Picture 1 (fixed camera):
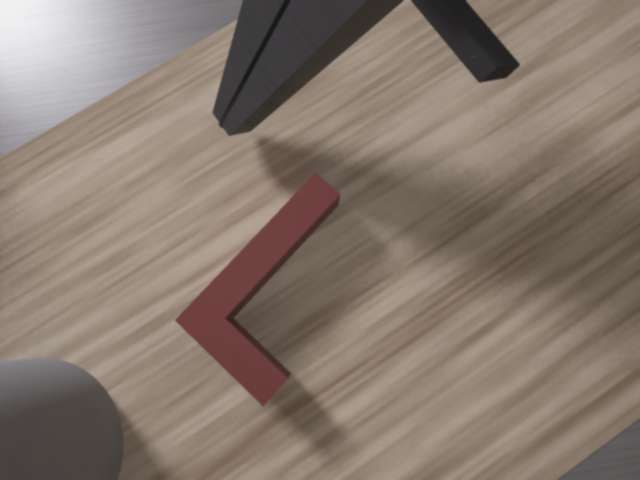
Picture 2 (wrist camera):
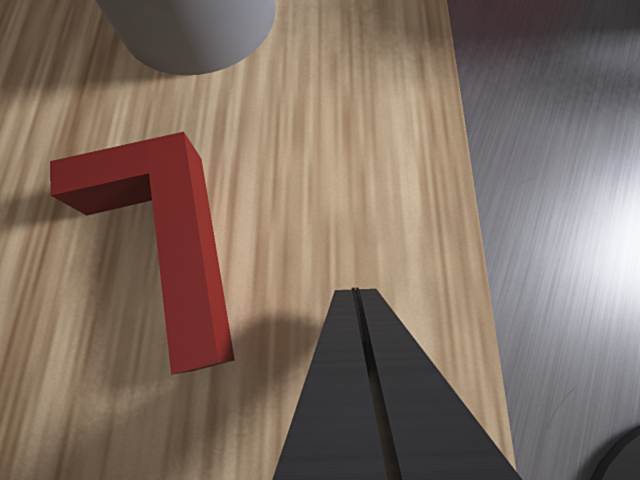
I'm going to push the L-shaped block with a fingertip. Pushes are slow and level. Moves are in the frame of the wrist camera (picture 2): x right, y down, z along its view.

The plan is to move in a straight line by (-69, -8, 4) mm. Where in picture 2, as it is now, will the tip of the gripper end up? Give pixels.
(155, 279)

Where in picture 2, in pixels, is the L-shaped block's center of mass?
(166, 226)

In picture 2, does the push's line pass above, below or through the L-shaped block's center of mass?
Below it

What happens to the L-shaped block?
It slides, and turns clockwise by about 35° (seen from above).
